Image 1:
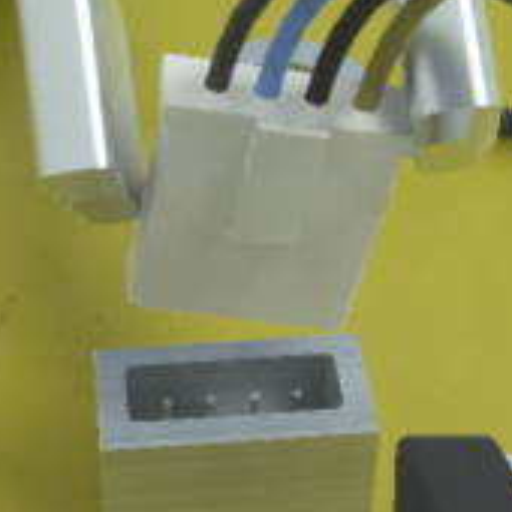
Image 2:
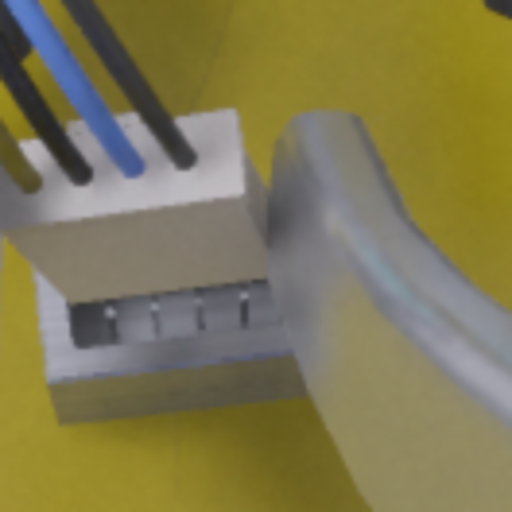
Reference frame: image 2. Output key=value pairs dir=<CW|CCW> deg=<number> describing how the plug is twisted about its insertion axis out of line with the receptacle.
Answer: dir=CW deg=3

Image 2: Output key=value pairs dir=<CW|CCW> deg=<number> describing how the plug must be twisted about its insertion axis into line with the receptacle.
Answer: dir=CCW deg=3

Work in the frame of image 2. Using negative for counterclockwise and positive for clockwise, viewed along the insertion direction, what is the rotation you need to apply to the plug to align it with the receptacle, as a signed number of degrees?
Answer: -3°

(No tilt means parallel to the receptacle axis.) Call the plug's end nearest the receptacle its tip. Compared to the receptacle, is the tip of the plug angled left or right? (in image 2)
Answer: Right.

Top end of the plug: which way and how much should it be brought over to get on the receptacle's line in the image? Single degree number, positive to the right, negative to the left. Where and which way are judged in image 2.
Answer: 11°

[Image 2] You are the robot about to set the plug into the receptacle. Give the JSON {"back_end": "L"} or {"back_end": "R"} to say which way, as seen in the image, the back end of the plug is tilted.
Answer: {"back_end": "L"}
